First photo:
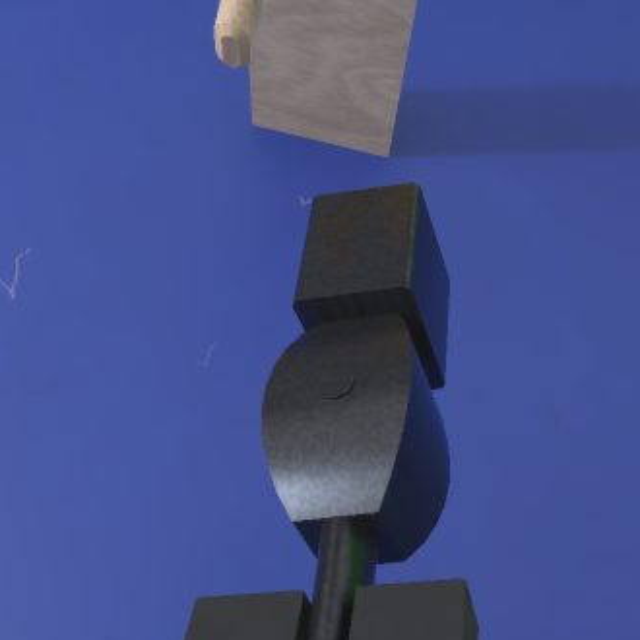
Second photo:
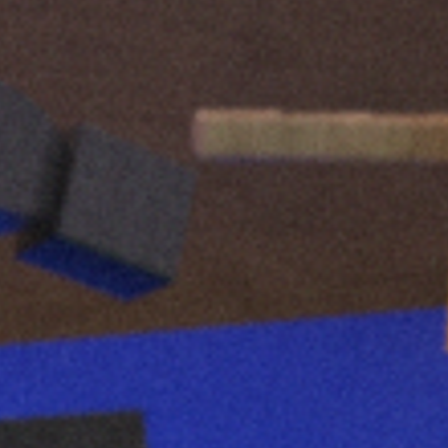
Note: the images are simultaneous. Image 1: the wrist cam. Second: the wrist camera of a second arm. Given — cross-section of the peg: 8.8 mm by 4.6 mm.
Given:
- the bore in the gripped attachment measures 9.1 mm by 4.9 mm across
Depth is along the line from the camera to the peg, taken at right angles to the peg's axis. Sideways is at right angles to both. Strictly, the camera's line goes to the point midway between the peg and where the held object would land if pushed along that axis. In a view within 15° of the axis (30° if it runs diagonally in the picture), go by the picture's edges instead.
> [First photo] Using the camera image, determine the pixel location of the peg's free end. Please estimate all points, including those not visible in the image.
(230, 52)
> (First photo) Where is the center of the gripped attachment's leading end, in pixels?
(384, 242)
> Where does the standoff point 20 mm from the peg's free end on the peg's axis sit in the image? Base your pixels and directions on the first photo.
(200, 181)
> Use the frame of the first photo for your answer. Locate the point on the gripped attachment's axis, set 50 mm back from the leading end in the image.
(352, 520)
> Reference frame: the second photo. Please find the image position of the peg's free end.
(195, 135)
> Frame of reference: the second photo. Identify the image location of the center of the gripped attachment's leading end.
(162, 237)
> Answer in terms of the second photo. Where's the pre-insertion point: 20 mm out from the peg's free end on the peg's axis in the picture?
(90, 133)
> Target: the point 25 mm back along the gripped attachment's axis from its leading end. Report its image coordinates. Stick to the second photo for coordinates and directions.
(28, 182)
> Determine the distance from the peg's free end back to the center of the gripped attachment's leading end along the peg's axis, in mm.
15.2 mm
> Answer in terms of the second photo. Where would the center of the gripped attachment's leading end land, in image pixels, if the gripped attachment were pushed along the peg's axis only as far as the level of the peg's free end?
(246, 236)
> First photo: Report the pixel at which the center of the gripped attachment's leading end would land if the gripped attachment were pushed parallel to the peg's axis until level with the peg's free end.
(399, 155)
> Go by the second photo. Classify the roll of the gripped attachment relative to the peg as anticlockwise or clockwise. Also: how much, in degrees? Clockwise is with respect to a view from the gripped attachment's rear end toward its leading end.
anticlockwise, 24°
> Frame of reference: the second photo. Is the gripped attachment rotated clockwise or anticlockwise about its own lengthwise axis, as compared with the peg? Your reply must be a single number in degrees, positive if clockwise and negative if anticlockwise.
-24
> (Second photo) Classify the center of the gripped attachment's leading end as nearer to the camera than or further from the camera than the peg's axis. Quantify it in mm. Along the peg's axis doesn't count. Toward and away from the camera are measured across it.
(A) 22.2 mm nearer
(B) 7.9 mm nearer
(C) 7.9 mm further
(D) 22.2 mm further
A
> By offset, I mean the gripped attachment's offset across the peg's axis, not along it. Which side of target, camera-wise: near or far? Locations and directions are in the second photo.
Near.
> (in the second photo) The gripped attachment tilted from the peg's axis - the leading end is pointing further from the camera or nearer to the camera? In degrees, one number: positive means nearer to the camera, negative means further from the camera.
-5
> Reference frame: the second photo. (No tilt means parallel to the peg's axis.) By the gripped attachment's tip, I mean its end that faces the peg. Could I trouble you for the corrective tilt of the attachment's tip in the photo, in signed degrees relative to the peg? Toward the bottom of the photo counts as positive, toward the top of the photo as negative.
-21°
